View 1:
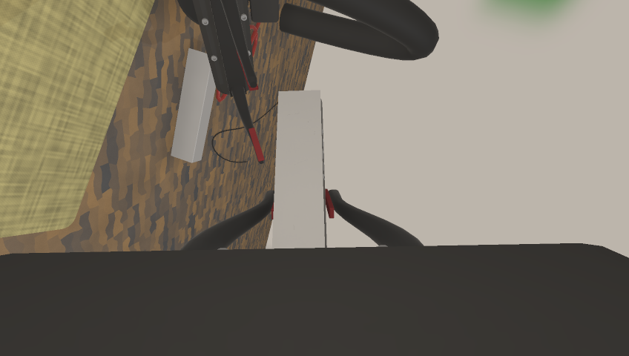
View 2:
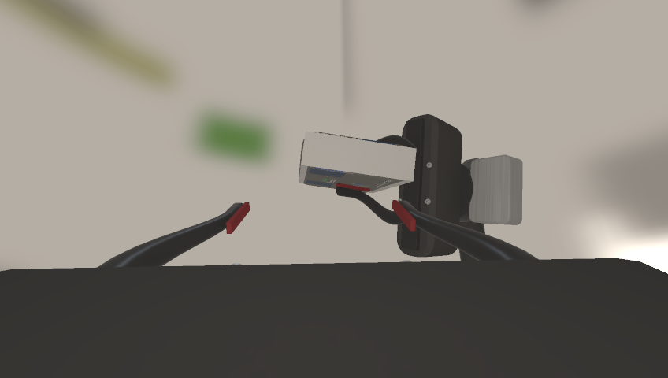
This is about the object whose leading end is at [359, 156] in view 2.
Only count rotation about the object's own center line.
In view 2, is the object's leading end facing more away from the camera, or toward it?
toward

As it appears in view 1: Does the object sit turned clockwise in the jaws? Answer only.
no

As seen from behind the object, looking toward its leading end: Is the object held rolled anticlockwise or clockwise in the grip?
anticlockwise
